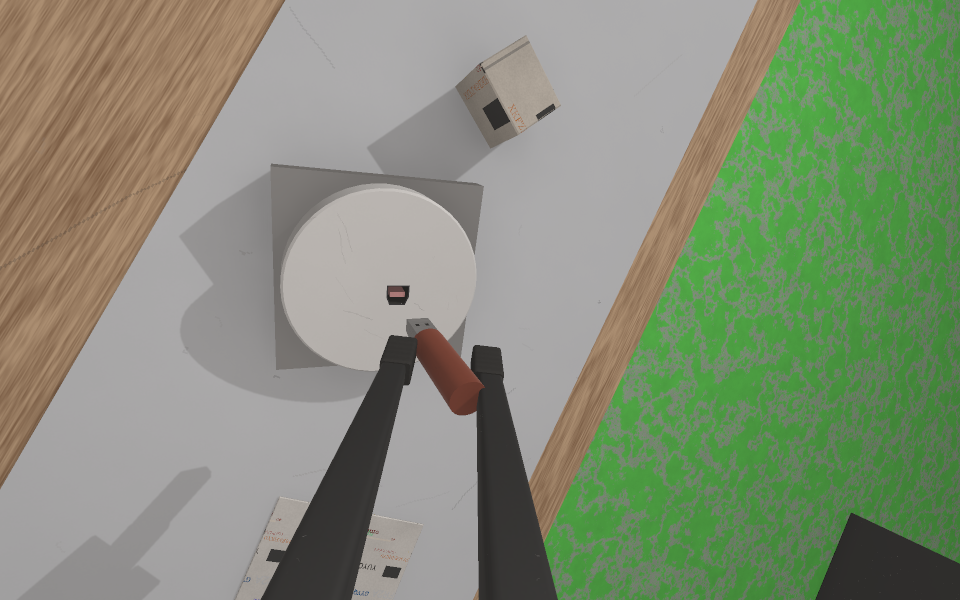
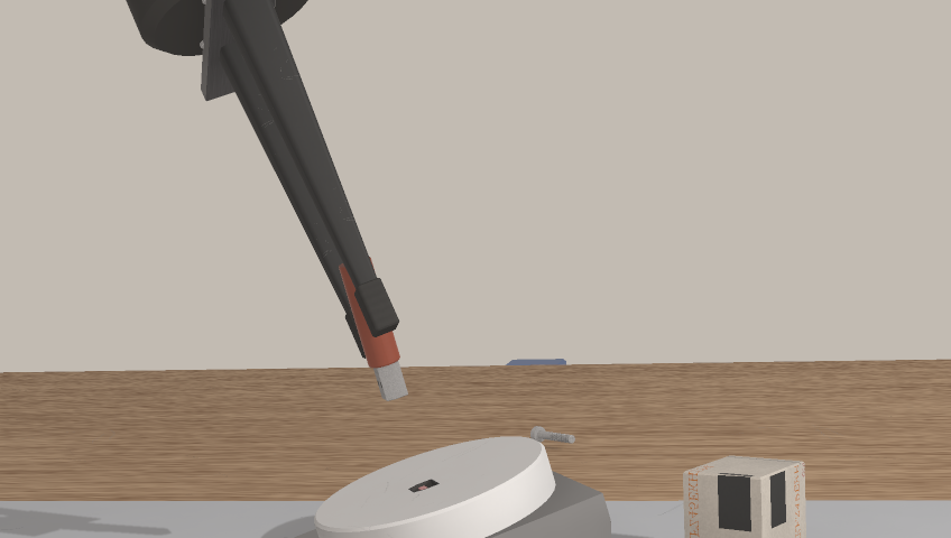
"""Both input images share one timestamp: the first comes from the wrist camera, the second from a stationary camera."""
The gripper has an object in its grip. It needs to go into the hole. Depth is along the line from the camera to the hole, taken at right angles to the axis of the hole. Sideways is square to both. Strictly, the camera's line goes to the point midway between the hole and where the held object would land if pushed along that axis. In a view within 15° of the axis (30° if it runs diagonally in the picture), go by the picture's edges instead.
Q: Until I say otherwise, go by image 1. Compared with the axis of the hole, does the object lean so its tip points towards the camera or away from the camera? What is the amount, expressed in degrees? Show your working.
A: If it were straight, the object would be seen about 29° from end-on
It's seen about 31° from end-on
Its back end leans 31 - 29 = 2° away from the camera, so its tip points towards the camera
=> Towards, 2°
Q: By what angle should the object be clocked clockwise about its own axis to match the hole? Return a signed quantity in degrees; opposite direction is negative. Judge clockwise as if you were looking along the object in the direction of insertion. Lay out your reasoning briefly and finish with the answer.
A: Across its tip, its midline runs from (405, 328) to (426, 326)
Matched to the hole, that would run from (405, 328) to (426, 326)
So it's rolled about 0°
=> 0
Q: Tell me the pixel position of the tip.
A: (416, 327)
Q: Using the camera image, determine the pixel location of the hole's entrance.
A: (397, 295)
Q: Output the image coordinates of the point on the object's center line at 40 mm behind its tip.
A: (458, 385)
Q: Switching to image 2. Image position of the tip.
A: (394, 396)
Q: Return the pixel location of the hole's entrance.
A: (423, 486)
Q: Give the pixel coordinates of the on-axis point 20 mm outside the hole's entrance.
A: (405, 429)
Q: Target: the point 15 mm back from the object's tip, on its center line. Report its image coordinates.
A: (382, 354)
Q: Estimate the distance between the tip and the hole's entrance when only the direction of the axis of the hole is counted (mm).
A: 31.9 mm
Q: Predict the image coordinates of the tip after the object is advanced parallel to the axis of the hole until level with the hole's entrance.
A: (423, 486)
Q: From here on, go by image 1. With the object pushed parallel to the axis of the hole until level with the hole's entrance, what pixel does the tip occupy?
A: (397, 295)
